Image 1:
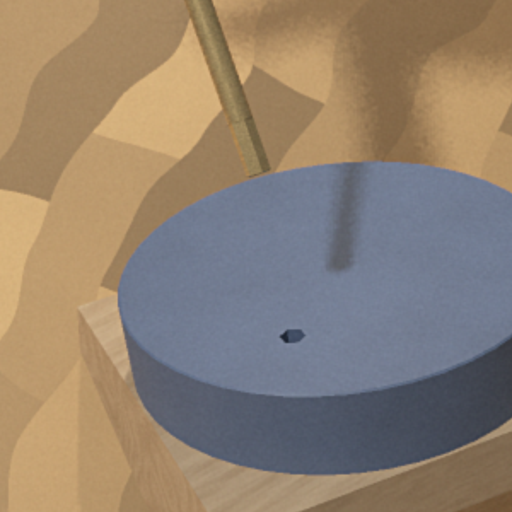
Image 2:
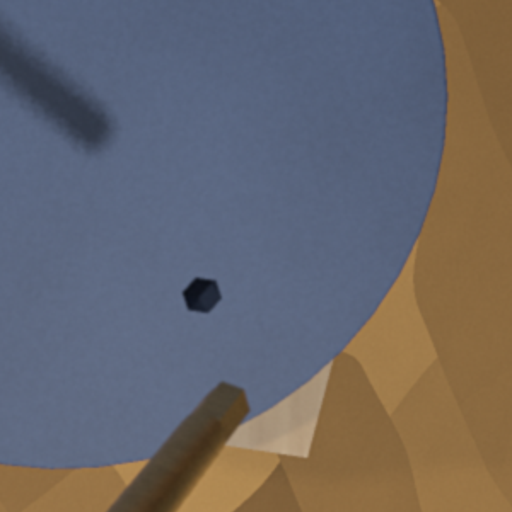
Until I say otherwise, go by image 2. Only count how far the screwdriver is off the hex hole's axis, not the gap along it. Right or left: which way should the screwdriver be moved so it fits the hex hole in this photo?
right

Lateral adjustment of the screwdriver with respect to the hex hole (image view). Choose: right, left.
Right

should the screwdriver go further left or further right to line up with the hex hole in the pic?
further right

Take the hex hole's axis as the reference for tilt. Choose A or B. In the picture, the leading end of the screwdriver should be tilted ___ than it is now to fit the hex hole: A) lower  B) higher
B

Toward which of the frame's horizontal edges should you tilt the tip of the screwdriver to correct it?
Toward the top edge

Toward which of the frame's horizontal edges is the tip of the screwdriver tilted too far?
Toward the bottom edge

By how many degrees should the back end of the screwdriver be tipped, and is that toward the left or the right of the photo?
29°, toward the right.

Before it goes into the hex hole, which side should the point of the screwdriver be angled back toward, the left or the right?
It should be angled back toward the left.
